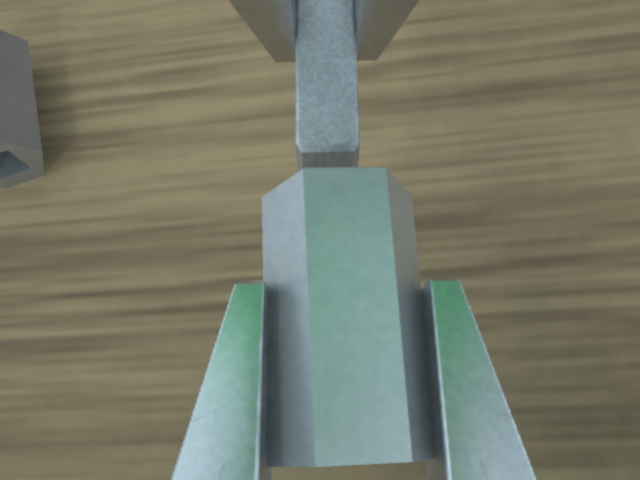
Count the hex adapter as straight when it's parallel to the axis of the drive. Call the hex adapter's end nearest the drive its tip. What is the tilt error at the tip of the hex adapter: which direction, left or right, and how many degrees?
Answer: Left, 2°
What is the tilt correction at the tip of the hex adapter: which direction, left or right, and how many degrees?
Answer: Right, 2°
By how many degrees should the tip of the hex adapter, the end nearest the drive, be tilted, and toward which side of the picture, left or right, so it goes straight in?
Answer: 2° to the right
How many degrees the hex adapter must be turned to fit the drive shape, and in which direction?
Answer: 25° clockwise
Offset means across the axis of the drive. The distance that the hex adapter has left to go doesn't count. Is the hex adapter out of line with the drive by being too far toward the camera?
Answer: Yes
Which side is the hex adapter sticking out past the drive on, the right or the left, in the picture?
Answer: right
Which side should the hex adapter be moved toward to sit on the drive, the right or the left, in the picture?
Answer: left
